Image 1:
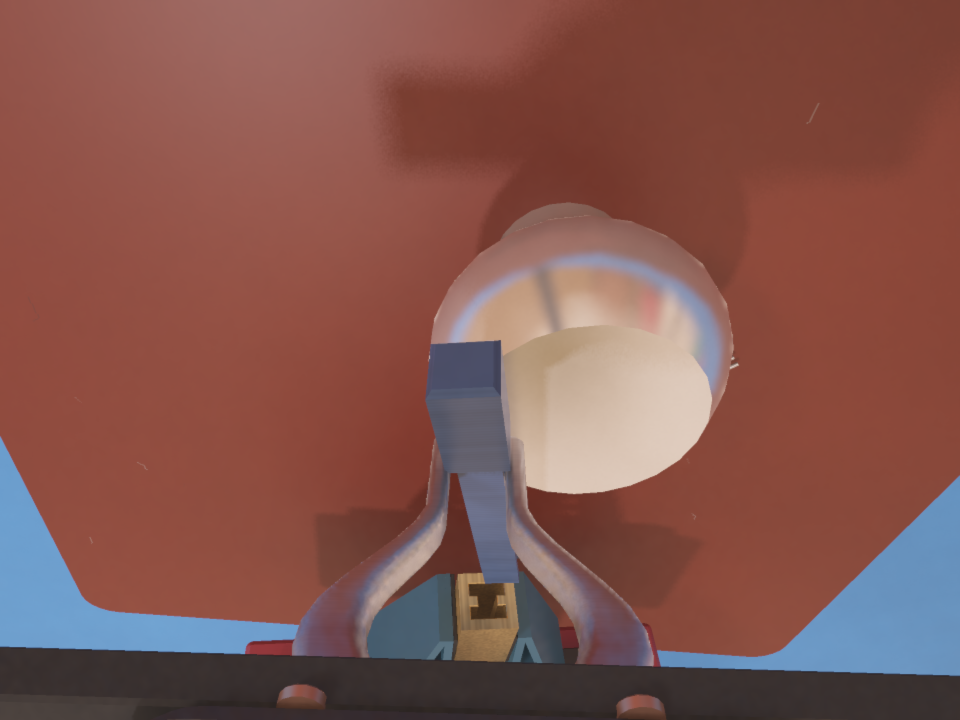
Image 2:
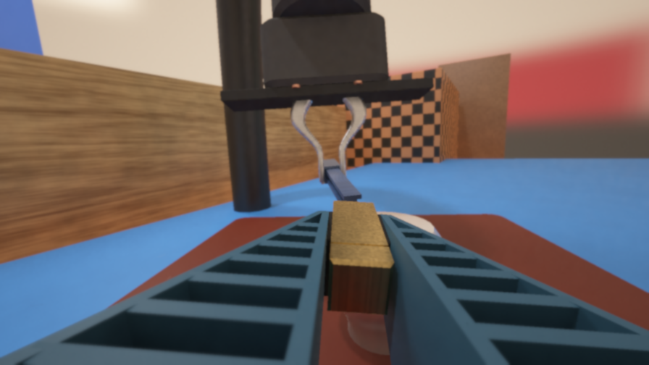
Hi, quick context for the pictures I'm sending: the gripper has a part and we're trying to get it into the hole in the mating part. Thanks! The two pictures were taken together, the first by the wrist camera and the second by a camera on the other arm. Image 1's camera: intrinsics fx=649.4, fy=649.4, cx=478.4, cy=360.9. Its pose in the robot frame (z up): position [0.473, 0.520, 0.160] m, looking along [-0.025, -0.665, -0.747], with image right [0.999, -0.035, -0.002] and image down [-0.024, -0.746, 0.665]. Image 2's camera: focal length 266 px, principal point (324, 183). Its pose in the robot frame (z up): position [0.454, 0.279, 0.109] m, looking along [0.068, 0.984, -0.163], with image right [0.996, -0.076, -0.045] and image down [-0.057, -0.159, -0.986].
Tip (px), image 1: (502, 566)
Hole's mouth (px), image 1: (487, 600)
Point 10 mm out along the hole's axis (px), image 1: (492, 583)
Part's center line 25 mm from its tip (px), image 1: (492, 514)
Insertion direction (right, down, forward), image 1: [-0.10, 0.66, 0.74]
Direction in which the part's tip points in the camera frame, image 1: [0.11, 0.65, 0.75]
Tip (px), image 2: (353, 203)
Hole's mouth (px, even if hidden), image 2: (351, 219)
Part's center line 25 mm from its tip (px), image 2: (340, 186)
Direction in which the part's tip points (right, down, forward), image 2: [0.15, 0.28, -0.95]
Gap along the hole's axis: 18.1 mm
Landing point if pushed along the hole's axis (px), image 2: (355, 221)
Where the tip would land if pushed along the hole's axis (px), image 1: (492, 597)

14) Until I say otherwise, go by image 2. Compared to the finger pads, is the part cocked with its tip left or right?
Right

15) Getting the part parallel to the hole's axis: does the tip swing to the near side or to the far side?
Near side

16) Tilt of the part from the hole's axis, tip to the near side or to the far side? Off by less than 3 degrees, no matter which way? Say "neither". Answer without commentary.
neither

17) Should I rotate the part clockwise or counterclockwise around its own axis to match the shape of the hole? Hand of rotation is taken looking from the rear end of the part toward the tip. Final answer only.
Counterclockwise

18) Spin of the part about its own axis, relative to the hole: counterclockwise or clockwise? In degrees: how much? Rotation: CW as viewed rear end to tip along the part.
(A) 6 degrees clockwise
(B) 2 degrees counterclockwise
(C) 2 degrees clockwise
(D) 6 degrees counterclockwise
A

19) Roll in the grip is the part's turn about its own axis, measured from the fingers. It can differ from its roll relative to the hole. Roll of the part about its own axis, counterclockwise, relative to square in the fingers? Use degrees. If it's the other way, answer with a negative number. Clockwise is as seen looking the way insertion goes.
0

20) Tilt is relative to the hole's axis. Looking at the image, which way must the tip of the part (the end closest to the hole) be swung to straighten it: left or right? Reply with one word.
left
